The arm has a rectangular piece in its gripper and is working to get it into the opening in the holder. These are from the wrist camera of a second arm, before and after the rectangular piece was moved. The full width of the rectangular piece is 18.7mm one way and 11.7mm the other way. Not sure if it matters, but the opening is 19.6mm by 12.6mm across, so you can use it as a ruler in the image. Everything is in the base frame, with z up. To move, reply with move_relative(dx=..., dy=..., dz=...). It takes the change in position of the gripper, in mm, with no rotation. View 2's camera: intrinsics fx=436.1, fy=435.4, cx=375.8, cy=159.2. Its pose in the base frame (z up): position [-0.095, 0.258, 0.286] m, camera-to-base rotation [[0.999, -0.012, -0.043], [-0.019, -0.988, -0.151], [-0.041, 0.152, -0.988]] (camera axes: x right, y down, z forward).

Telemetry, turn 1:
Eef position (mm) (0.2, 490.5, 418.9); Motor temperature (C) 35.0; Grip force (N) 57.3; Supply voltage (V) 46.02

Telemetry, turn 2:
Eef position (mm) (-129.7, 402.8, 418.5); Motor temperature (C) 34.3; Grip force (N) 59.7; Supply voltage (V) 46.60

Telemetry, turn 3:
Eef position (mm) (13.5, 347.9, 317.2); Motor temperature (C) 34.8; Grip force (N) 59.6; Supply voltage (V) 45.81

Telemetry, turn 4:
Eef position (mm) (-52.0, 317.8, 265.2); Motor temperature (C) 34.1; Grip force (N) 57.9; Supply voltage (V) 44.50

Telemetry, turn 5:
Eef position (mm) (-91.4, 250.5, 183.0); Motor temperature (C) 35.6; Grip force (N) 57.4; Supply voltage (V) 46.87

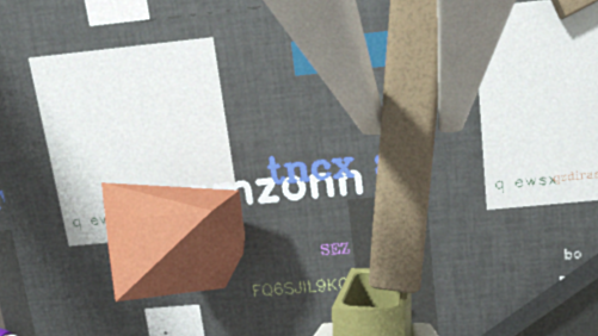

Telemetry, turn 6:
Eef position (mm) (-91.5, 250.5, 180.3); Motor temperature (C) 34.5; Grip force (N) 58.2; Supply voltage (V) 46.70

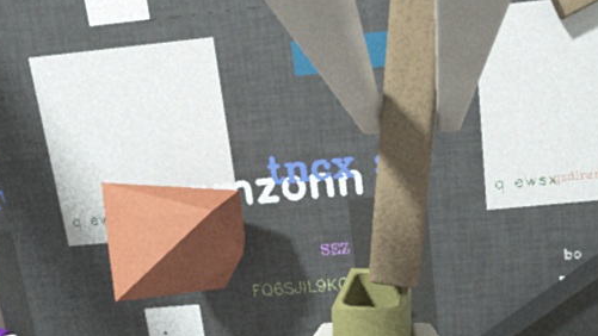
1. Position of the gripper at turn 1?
(0.2, 490.5, 418.9)
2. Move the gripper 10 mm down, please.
move_relative(dx=0.0, dy=0.0, dz=-10.0)
